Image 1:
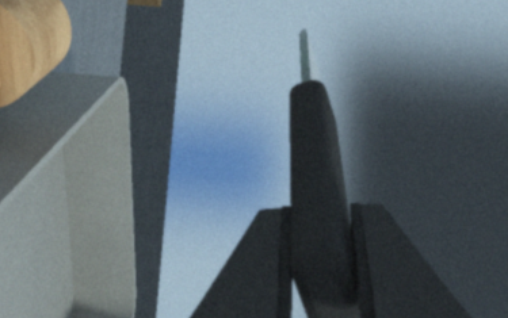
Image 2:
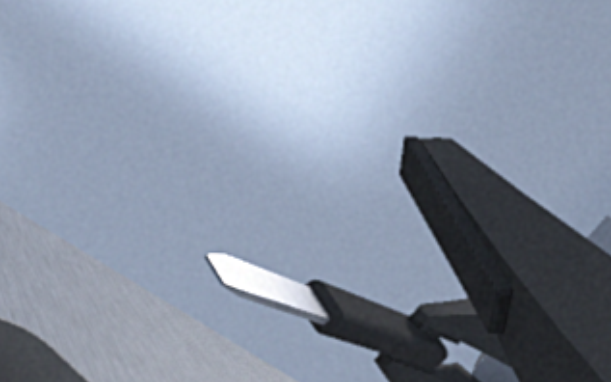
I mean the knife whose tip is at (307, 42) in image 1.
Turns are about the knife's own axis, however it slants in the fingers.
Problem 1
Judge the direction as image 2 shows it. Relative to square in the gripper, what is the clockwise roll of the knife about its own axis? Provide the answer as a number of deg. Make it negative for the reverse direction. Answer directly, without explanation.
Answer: 14
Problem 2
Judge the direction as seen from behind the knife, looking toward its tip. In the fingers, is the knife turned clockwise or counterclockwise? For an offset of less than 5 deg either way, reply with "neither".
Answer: counterclockwise
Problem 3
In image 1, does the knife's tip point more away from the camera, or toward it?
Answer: away
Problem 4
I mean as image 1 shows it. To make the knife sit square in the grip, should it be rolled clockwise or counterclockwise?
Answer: clockwise
